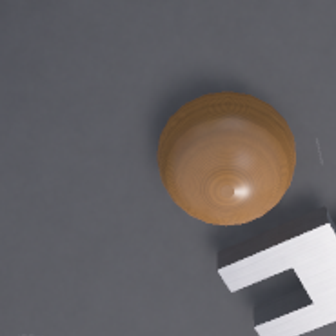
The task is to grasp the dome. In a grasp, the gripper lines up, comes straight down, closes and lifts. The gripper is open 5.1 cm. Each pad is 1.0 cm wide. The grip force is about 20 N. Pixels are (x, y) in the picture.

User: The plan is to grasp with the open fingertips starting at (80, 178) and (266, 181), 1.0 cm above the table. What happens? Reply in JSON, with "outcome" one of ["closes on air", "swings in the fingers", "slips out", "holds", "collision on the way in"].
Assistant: {"outcome": "collision on the way in"}
